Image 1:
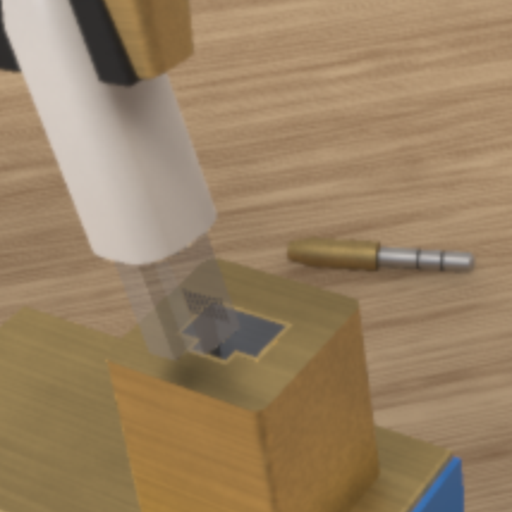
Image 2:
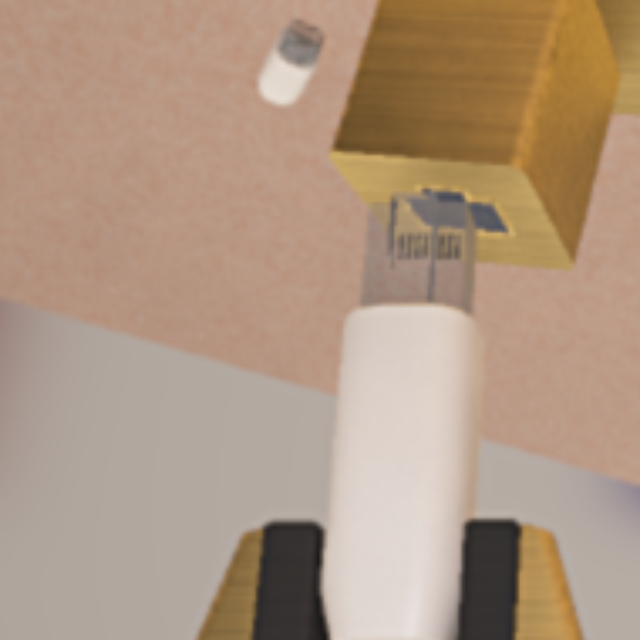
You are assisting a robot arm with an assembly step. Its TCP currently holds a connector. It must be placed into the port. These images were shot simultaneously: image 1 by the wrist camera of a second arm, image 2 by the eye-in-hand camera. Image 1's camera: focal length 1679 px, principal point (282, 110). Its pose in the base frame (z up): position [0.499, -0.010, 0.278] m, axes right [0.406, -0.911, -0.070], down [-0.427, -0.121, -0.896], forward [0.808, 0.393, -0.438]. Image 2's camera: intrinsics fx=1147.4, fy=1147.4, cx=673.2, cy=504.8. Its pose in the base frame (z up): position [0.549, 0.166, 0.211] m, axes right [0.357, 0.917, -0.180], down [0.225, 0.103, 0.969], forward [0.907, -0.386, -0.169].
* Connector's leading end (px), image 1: (193, 334)
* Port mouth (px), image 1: (233, 329)
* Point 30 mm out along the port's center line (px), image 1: (200, 138)
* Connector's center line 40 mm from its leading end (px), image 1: (88, 57)
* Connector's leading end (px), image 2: (424, 216)
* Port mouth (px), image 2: (457, 214)
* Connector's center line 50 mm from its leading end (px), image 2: (395, 625)
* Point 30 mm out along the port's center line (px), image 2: (396, 432)
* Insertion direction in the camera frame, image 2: [0.20, -0.95, 0.26]
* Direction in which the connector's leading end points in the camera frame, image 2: [0.00, -0.95, 0.30]
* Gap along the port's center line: 4.9 mm
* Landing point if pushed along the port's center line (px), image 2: (434, 180)
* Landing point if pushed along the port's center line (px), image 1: (198, 364)

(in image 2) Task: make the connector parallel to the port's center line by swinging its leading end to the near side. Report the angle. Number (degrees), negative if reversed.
+5.7

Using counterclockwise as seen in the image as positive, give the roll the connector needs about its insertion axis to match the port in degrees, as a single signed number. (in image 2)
9.0

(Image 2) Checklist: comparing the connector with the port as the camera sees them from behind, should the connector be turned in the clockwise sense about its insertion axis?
No

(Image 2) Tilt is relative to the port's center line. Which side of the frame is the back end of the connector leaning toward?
Right

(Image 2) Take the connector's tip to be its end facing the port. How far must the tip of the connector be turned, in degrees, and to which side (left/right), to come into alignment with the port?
10.3 degrees, right

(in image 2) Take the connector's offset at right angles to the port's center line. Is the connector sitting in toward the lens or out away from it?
in

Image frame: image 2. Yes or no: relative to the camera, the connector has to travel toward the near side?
No

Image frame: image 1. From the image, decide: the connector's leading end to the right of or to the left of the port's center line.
Left

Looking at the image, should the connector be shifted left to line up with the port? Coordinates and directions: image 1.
No

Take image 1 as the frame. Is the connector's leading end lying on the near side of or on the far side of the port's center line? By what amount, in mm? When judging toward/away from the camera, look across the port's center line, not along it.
Near side, 5.9 mm
